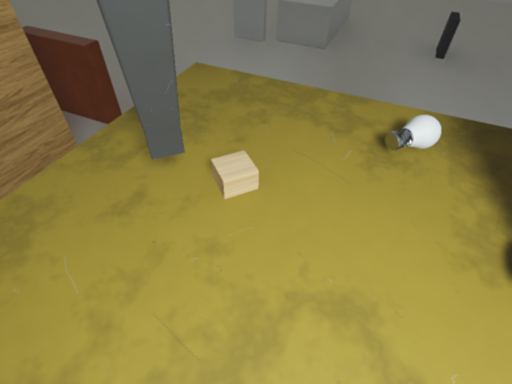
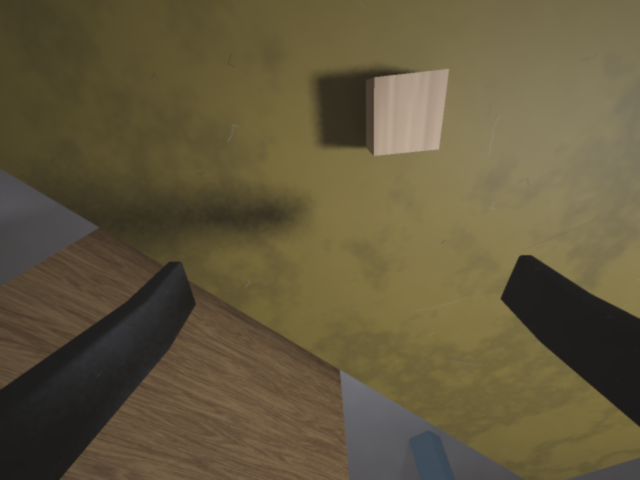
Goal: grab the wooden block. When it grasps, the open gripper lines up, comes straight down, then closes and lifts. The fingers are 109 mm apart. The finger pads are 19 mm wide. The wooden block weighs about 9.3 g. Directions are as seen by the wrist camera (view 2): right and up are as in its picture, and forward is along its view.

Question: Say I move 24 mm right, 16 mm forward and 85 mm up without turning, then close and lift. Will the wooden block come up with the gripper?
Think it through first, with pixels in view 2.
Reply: Open fingertips: (269, 66) and (537, 62)
Their height above the table: 8 mm
Way in: clear.
The fingers overlap it by 11 mm from their tips.
Width at the pads: 27 mm
Once gripped, the pads press on it head-on.
Weight: about 9.3 g
Center of mass: (401, 114), 13 mm horizontally from the middle of where it's gripped
The pads can hold that.
Answer: Yes
